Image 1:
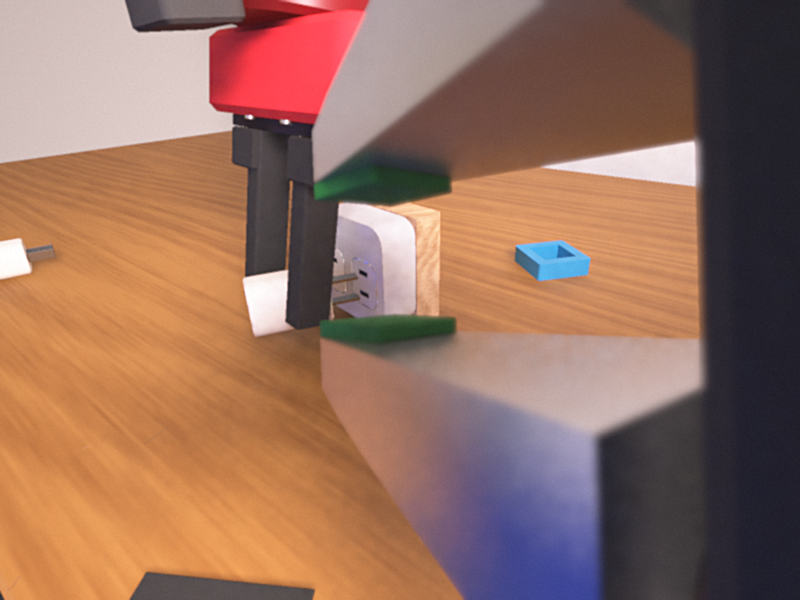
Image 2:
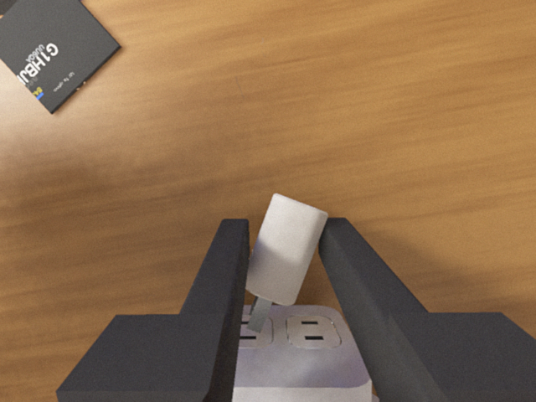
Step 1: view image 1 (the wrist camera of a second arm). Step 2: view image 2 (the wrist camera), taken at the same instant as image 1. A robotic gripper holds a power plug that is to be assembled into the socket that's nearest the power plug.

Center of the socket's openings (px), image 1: [363, 283]
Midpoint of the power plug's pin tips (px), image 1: [358, 286]
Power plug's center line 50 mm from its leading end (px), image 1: [266, 304]
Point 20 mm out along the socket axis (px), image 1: [333, 295]
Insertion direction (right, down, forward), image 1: [0.75, -0.31, 0.59]
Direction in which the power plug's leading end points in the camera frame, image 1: [0.94, -0.19, 0.30]
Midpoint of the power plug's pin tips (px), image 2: [253, 323]
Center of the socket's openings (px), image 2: [248, 329]
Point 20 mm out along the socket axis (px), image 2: [247, 286]
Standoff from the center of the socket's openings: 2 mm
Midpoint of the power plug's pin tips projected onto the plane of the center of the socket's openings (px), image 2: [253, 328]
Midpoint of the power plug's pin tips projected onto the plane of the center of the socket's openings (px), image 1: [361, 285]
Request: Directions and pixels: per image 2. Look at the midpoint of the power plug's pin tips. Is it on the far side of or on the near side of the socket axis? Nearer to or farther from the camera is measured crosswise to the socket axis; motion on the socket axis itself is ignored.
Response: Far side
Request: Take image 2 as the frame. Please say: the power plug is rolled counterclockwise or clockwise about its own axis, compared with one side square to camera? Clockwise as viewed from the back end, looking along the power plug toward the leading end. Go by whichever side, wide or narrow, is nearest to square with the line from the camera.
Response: Counterclockwise
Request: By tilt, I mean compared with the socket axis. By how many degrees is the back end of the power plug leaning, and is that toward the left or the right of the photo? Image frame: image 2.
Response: 21°, toward the right.
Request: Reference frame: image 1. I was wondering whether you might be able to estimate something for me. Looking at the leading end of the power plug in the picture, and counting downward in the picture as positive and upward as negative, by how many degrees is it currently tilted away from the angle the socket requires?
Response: +9°
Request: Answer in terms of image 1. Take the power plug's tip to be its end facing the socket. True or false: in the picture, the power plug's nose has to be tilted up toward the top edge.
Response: True
